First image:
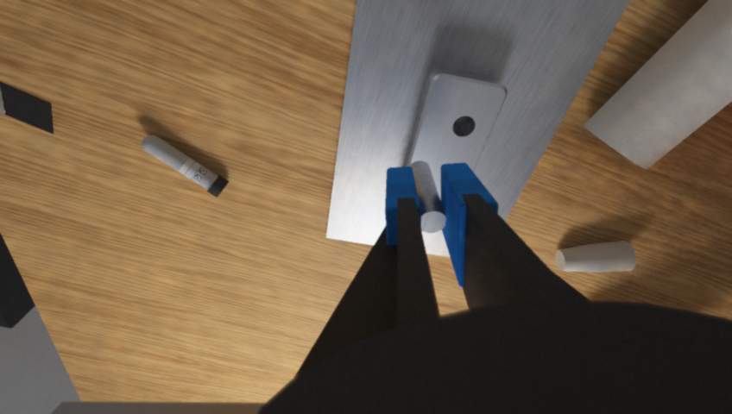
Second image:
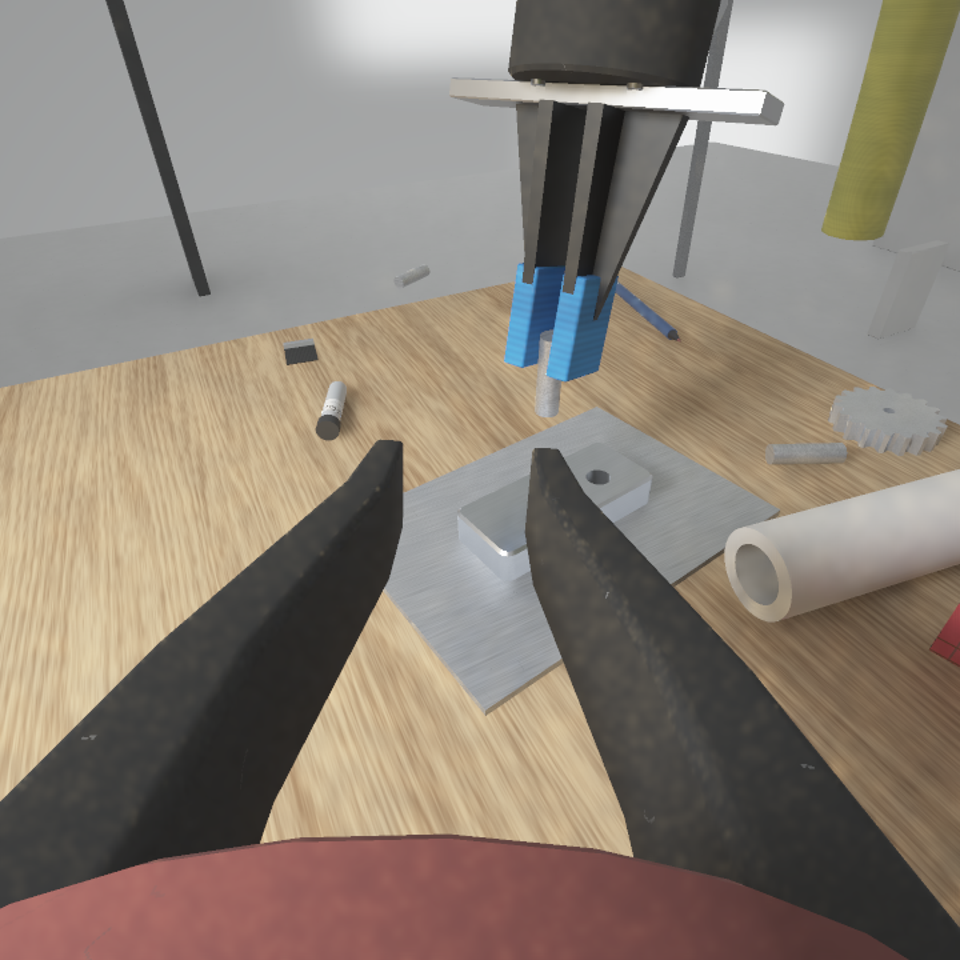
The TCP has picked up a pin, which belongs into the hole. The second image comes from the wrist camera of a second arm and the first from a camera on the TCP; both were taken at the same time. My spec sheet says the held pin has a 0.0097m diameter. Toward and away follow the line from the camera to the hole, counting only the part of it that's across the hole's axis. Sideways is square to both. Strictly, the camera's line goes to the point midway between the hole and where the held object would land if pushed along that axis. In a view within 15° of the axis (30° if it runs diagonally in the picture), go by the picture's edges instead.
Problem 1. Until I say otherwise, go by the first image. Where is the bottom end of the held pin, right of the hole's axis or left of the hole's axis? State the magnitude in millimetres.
23.9 mm left
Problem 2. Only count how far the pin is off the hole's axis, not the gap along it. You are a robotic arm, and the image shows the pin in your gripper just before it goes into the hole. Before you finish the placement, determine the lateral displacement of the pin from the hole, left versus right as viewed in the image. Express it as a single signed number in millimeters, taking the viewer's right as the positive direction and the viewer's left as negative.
-23.9 mm
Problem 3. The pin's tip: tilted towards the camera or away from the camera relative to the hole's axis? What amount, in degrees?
2° towards
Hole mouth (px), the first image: (463, 126)
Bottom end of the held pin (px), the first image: (418, 170)
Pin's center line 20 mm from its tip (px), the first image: (426, 199)
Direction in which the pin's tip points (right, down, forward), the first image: [-0.01, -0.62, 0.79]
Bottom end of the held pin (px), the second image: (546, 410)
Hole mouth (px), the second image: (598, 477)
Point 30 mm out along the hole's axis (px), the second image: (605, 416)
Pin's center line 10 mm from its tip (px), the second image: (548, 389)
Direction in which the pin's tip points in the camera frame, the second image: [0.00, 0.76, 0.65]
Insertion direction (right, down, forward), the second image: [0.03, 0.79, 0.61]
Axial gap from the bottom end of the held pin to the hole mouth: 27.2 mm
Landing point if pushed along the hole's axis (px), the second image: (544, 464)
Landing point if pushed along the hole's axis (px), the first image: (414, 142)
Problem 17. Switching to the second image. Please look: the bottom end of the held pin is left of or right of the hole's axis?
Left
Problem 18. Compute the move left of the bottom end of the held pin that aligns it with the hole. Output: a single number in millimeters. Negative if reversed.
-23.2
